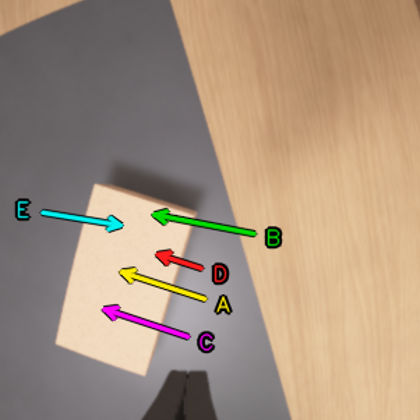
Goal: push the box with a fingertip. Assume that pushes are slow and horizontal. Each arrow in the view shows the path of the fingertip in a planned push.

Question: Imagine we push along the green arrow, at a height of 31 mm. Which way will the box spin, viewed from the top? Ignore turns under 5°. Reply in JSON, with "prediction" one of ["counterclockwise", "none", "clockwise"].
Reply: {"prediction": "counterclockwise"}
